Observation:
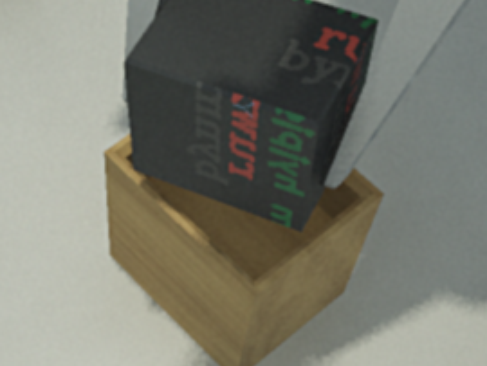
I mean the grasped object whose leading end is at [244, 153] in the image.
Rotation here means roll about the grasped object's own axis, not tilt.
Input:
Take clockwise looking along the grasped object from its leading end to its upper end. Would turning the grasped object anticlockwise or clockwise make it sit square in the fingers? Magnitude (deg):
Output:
0°
